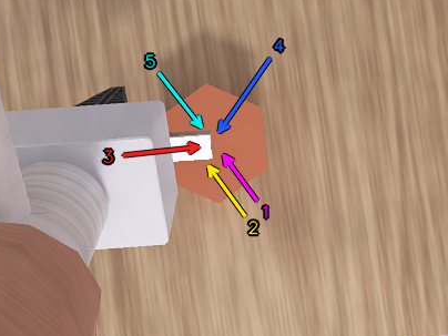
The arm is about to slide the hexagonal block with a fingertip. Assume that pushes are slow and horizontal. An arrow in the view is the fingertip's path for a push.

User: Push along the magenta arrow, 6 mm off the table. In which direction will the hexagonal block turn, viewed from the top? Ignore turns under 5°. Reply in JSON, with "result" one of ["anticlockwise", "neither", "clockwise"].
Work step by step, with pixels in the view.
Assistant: The push goes from (256, 200) to (224, 155).
In the view, it goes mostly up.
The center of mass is at (214, 143).
The push's line passes through the center of mass.
Pushing up, through the center of mass, slides it with almost no turn.
Answer: {"result": "neither"}
